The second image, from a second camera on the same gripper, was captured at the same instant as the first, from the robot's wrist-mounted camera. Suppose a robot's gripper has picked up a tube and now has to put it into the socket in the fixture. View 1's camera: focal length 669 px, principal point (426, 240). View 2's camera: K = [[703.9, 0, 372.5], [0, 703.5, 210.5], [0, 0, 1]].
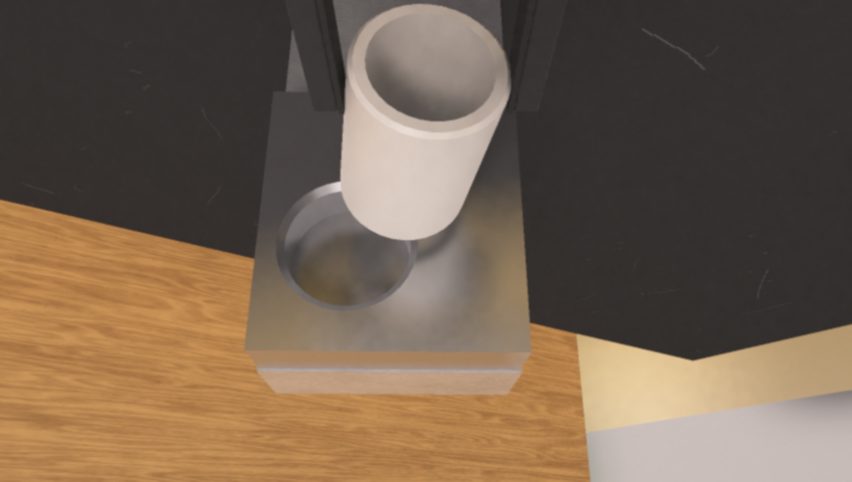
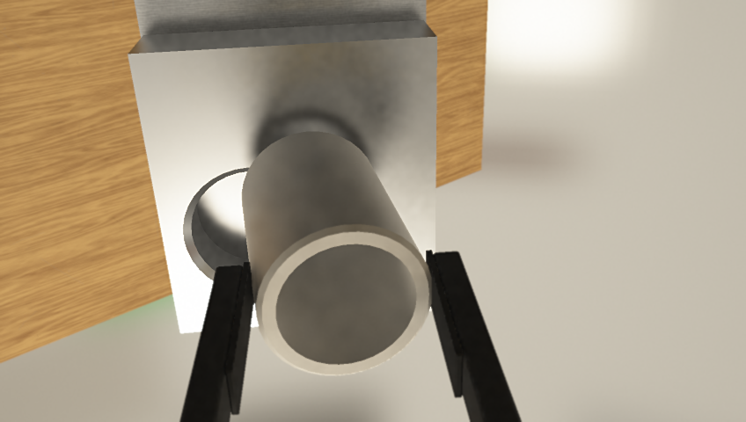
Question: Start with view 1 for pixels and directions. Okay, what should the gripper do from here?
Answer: Swing the tube's rear end 6° left, pivoting on its leading end. Shift the tube 17 mm left and 13 mm towards the camera. Then push it straight in.
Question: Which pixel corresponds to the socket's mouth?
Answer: (347, 243)
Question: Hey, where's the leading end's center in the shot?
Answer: (403, 182)
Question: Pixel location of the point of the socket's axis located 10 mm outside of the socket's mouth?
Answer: (344, 227)
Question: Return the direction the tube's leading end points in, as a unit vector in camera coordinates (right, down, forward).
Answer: [-0.14, 0.40, 0.91]
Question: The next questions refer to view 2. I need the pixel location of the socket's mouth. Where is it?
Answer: (256, 233)
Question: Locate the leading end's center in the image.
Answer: (310, 195)
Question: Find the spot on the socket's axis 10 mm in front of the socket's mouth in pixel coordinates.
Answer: (255, 251)
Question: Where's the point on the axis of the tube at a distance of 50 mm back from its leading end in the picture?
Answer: (346, 304)
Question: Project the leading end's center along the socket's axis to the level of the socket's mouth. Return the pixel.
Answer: (309, 181)
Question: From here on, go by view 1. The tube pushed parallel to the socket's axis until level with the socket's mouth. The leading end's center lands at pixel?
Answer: (403, 197)
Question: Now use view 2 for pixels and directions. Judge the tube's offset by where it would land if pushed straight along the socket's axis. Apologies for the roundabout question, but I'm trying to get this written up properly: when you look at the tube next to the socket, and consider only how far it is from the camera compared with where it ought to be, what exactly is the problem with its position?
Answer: It's too close to the camera
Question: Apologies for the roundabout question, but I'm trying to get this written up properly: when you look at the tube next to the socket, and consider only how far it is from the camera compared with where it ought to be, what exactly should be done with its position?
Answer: Move it farther from the camera
